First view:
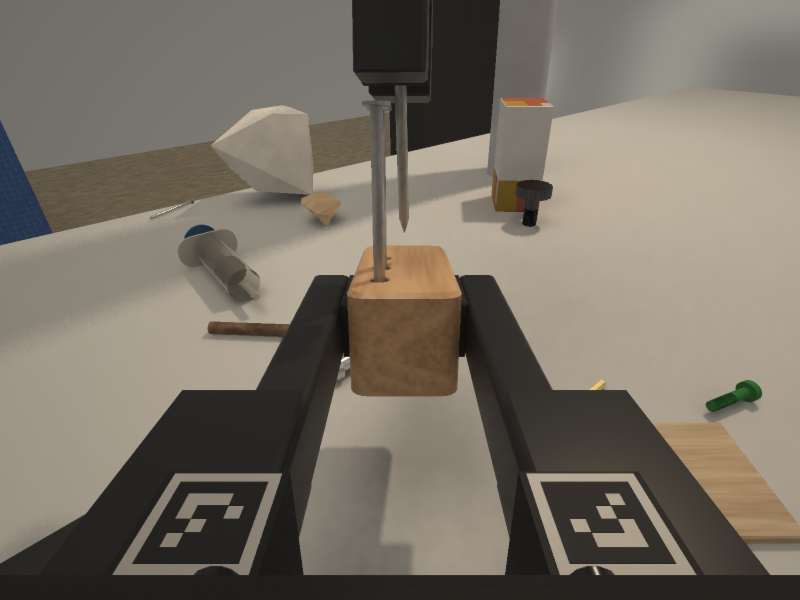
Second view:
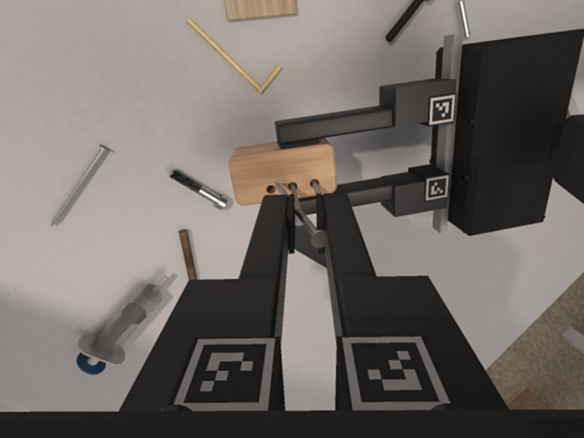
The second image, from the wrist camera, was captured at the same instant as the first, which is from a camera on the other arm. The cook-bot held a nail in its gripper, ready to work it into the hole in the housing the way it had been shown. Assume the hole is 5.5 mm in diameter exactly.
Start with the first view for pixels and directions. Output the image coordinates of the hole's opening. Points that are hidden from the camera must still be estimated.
(383, 258)
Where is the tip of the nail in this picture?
(404, 232)
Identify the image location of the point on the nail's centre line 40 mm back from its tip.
(400, 101)
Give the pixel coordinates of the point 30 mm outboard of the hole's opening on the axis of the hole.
(382, 167)
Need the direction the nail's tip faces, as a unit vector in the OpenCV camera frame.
[0.03, 0.85, 0.52]
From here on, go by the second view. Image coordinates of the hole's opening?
(270, 189)
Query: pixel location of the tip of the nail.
(275, 182)
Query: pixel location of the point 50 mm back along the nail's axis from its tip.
(302, 217)
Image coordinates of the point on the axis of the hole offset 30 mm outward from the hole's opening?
(271, 208)
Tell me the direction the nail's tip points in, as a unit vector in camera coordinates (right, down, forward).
[-0.29, -0.40, 0.87]
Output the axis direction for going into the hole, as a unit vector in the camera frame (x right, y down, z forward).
[-0.07, -0.41, 0.91]
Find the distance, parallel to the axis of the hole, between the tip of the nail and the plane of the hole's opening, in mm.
9.6 mm
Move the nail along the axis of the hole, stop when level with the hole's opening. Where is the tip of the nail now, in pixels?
(275, 177)
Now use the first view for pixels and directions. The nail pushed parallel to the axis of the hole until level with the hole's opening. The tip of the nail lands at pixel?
(404, 260)
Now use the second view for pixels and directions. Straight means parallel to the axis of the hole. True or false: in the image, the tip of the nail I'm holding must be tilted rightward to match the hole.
True
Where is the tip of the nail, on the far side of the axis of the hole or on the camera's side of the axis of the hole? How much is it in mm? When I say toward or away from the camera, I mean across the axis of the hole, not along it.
camera's side, 7.6 mm
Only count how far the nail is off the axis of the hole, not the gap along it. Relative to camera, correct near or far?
Far
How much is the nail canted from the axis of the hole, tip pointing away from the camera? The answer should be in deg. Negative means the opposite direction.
0
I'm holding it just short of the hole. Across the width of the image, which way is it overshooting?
To the right.
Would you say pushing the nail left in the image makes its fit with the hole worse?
No
